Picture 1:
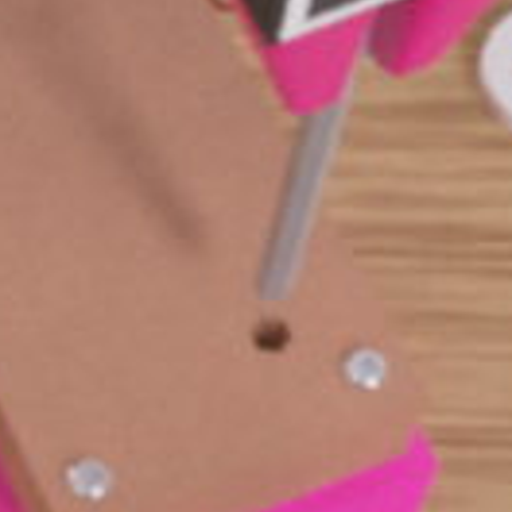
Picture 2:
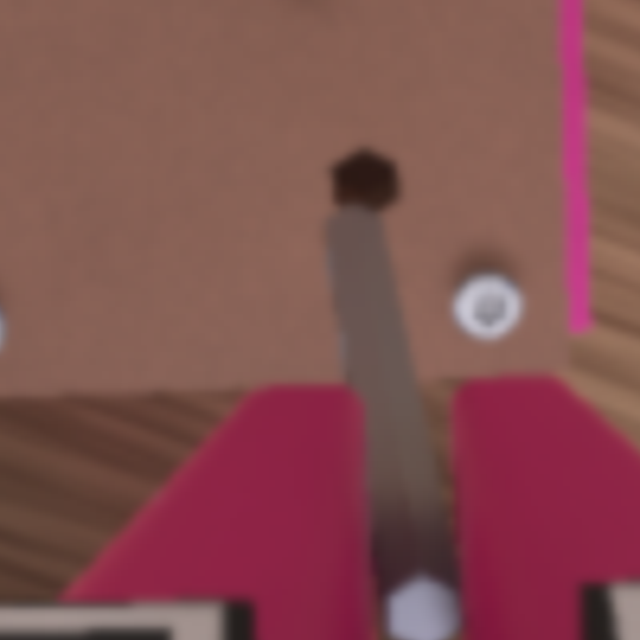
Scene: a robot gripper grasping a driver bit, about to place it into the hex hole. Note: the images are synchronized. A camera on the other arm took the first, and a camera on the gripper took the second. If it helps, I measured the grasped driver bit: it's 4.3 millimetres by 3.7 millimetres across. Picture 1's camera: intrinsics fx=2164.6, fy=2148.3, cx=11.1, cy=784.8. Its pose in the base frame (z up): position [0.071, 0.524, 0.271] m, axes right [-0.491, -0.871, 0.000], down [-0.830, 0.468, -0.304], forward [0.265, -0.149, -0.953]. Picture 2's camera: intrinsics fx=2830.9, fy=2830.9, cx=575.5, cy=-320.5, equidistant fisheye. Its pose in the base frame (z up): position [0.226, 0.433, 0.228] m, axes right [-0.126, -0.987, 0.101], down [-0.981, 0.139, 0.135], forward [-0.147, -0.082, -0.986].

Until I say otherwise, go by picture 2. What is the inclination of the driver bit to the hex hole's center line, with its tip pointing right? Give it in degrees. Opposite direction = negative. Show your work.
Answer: Tip at (353, 232)
50 mm back along its center line: (420, 590)
If it were straight, that would be at (381, 578)
The difference has a component of 37.4 px right
At about 21.55 px/mm, that's 37.4 / 21.55 = 1.7 mm
Its back end leans asin(1.7 / 50) = 2° that way, so its tip points left
So: -2
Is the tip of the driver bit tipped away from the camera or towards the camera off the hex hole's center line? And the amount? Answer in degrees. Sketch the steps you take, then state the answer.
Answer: Tip at (353, 232)
50 mm back along its center line: (420, 590)
If it were straight, that would be at (381, 578)
The difference has a component of 15.5 px away from the camera
At about 19.06 px/mm, that's 15.5 / 19.06 = 0.8 mm
Its back end leans asin(0.8 / 50) = 1° that way, so its tip points towards the camera
So: towards, 1°
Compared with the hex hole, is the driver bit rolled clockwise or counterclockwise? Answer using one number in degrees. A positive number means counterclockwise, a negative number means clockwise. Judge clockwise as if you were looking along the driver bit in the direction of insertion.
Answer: 0
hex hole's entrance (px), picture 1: (270, 334)
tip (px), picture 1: (272, 287)
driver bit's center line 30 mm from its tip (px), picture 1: (318, 128)
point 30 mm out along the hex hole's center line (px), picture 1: (303, 188)
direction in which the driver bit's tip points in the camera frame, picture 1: [-0.04, 0.30, 0.95]
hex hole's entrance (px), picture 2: (365, 183)
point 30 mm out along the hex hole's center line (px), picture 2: (380, 345)
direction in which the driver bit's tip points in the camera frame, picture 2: [-0.14, -0.15, 0.98]
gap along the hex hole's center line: 10.7 mm
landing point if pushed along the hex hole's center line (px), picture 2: (349, 180)
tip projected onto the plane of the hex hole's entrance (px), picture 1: (261, 335)
